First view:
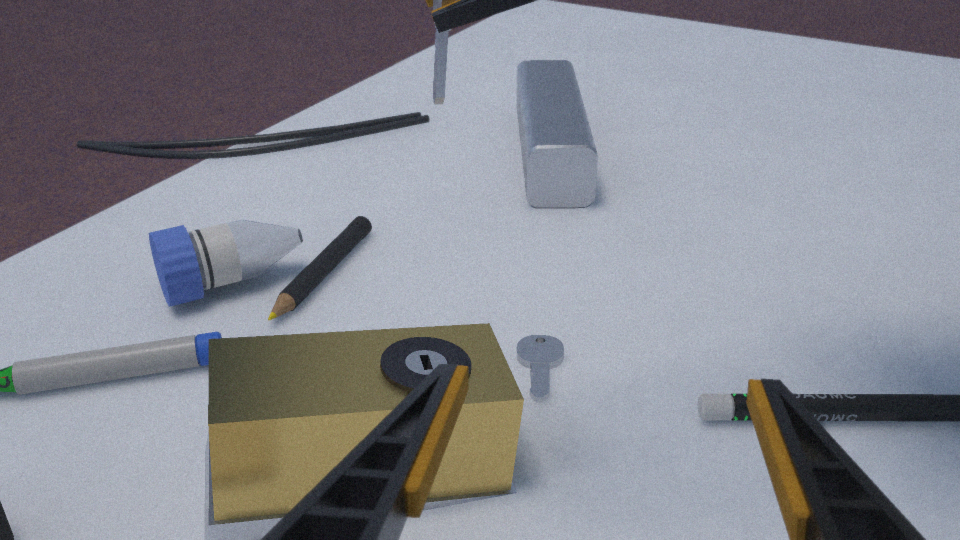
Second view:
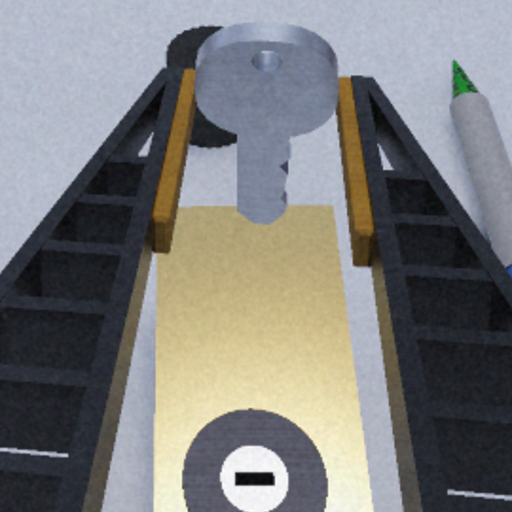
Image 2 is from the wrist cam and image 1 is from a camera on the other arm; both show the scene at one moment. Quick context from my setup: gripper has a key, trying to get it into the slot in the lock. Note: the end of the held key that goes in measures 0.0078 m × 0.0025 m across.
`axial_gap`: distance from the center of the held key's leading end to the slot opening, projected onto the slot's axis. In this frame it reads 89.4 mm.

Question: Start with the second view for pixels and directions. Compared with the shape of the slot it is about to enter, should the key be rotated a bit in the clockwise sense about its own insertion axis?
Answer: No

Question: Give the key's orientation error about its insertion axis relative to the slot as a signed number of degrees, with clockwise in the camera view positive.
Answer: 5°

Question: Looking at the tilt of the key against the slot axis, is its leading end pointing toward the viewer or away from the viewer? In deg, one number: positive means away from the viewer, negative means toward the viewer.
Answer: -1

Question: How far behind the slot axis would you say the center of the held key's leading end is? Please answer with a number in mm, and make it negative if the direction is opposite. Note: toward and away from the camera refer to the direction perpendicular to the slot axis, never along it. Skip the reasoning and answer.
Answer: 2.5

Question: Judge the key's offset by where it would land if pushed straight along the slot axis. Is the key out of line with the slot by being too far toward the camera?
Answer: No
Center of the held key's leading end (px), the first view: [438, 103]
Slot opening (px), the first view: [426, 362]
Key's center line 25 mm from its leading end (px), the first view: [442, 13]
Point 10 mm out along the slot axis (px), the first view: [428, 337]
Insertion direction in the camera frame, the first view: [-0.10, 0.86, 0.50]
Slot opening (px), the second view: [254, 478]
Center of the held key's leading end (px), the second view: [262, 217]
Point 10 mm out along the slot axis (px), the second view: [255, 457]
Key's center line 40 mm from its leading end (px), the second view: [267, 34]
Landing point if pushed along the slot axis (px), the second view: [254, 466]
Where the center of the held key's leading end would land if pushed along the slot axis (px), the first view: [418, 362]

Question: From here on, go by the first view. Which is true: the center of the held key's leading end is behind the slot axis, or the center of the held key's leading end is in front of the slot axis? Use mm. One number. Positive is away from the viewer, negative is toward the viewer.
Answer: -0.5
